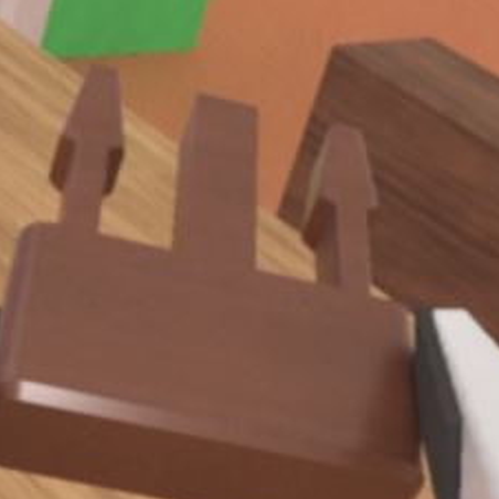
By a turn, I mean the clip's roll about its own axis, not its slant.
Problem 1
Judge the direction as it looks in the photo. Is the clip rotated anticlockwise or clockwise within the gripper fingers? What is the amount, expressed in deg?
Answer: Clockwise, 17.4 degrees
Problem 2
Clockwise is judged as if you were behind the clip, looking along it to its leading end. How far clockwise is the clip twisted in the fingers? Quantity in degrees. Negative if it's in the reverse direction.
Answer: 17.4
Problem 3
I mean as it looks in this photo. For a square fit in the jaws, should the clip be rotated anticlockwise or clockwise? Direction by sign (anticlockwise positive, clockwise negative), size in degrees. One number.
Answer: 17.4
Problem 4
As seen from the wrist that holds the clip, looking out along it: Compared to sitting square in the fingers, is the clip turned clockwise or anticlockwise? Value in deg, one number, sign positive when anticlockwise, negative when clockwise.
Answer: -17.4
